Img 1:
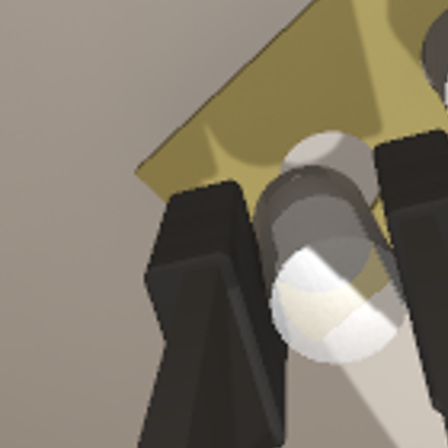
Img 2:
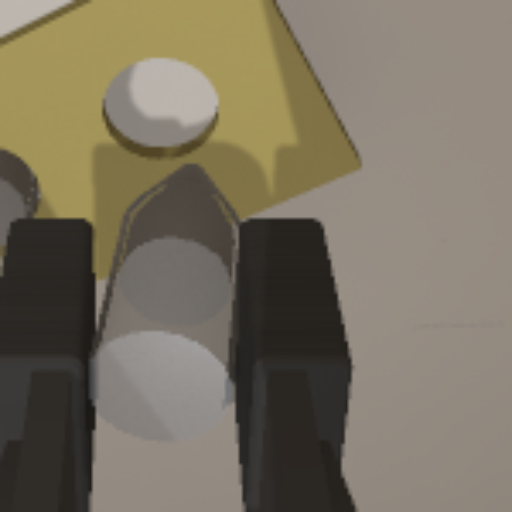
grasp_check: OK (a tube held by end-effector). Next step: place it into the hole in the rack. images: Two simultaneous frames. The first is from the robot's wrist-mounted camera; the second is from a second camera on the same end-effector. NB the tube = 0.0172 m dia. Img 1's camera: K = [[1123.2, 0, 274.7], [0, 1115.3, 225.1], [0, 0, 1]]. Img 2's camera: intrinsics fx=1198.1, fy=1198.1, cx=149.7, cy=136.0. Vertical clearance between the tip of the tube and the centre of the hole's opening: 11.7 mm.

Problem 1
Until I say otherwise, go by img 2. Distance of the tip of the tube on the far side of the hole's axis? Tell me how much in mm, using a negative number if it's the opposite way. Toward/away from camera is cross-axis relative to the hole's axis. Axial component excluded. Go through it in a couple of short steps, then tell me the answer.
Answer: Img 2: tip at (191, 175), hole at (160, 110)
Img 1: tip at (299, 188), hole at (331, 182)
Let g be the gap along the axis, d the offset away from img 2's camera, and s the offset to the right in img 2
s ≈ 4.8 mm
In img 2 it looks 9.6 mm out along the axis: 0.5 g + 0.87 d - 0.02 s = 9.6
In img 1 it looks 0.2 mm out along the axis: 0.33 g - 0.94 d + 0.11 s = 0.2
Solving: g = 11.7 mm, d = 4.4 mm
So: 4.4
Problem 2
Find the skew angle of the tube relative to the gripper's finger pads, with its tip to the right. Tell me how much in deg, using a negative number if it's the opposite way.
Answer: 7
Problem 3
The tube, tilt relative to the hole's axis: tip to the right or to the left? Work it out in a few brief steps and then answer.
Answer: Tip at (191, 175)
30 mm back along its center line: (171, 303)
If it were straight, that would be at (193, 304)
The difference has a component of 22.2 px to the left
At about 7.85 px/mm, that's 22.2 / 7.85 = 2.8 mm
Its tail end leans asin(2.8 / 30) = 5° that way, so its tip points to the right
So: Right
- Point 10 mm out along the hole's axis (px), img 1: (334, 202)
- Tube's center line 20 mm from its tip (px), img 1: (314, 230)
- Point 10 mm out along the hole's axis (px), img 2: (159, 144)
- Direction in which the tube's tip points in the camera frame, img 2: [0.12, -0.52, 0.85]
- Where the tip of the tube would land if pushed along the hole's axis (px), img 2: (191, 134)
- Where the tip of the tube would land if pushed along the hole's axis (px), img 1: (297, 166)
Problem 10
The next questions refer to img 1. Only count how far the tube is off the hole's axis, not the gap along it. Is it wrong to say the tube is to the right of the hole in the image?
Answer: Yes
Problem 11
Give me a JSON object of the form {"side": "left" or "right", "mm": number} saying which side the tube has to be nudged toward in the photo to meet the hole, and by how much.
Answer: {"side": "right", "mm": 5.4}
